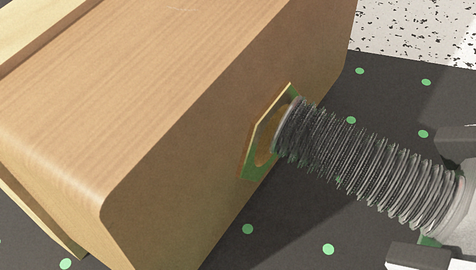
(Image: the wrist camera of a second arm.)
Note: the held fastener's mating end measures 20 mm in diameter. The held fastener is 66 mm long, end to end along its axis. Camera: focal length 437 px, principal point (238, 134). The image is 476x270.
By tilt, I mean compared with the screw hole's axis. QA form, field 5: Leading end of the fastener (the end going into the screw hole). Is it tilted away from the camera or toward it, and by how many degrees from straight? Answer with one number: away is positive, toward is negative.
-8.3°
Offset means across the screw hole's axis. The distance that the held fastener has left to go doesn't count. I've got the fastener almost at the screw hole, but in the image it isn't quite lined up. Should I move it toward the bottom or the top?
bottom
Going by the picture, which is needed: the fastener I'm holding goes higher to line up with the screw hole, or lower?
lower
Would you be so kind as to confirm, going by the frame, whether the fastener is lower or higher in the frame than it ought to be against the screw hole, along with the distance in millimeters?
Higher, 4.7 mm
